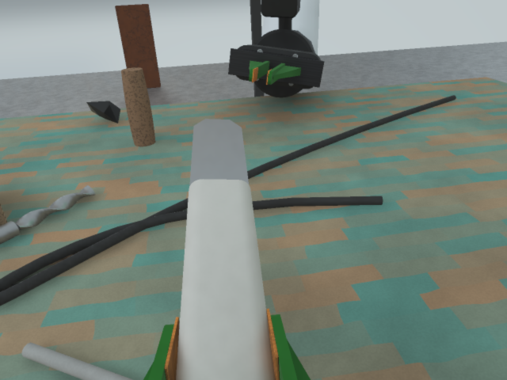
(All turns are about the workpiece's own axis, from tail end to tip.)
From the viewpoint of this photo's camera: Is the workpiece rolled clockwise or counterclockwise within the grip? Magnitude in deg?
7 degrees clockwise
